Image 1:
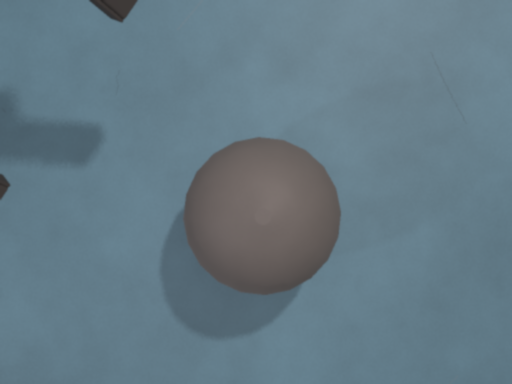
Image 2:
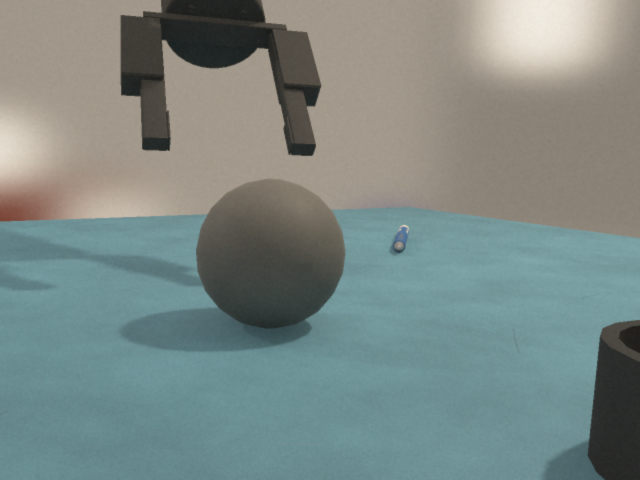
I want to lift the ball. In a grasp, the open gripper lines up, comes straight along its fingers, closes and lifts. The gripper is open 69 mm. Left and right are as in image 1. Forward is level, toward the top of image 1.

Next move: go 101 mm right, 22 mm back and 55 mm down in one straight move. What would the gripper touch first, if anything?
The ball
